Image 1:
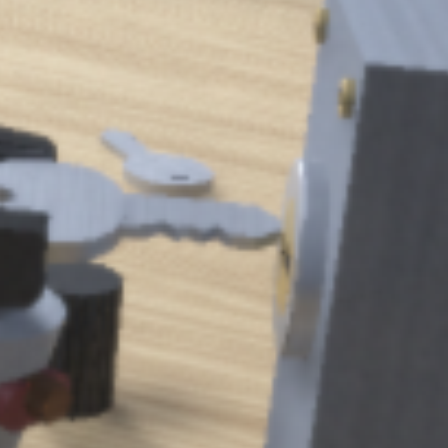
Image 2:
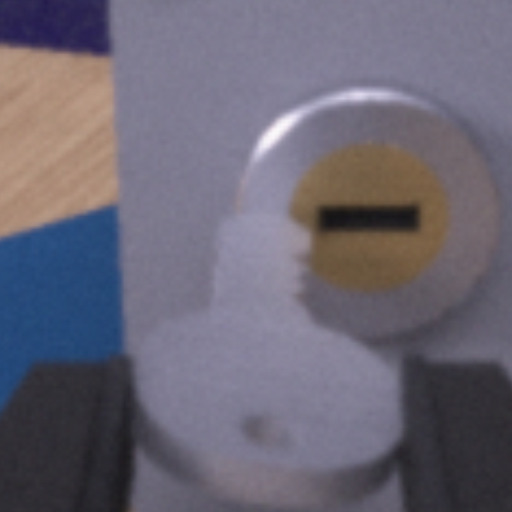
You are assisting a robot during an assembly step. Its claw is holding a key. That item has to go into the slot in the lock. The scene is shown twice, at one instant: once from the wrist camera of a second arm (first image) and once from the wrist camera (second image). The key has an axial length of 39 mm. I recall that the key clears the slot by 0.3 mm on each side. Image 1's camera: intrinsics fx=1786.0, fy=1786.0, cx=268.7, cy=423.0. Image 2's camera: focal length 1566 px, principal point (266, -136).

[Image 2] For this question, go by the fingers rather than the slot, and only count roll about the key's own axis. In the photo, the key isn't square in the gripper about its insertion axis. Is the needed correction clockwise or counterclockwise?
Counterclockwise
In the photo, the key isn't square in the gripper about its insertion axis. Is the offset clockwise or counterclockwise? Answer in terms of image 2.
Clockwise
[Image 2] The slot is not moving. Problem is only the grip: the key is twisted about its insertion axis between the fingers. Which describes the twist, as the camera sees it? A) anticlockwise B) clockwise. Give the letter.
B
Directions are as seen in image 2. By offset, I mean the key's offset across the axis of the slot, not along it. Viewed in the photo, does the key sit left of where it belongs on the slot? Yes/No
Yes
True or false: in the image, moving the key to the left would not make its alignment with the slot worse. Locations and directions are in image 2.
False
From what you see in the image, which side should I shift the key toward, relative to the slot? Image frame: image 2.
The right
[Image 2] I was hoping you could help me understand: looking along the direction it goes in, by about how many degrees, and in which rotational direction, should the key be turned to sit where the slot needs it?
10° counterclockwise
